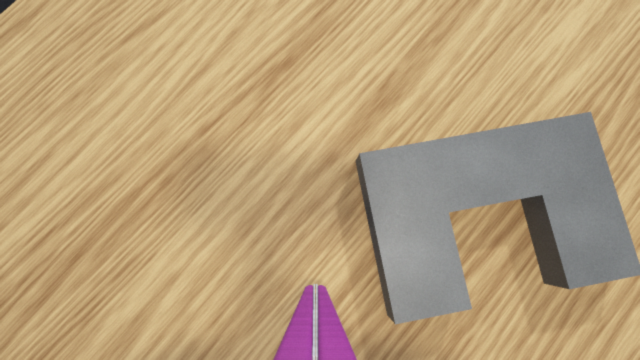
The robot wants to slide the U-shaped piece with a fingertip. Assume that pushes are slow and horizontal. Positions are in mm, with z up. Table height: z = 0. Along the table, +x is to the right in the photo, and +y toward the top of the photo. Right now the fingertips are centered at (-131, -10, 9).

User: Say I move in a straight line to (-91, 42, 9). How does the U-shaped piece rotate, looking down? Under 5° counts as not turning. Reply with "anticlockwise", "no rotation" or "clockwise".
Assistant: clockwise

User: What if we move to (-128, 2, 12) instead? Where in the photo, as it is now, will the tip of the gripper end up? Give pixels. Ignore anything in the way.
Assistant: (322, 255)

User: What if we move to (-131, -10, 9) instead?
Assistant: (314, 289)

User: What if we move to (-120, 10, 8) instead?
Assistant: (344, 233)
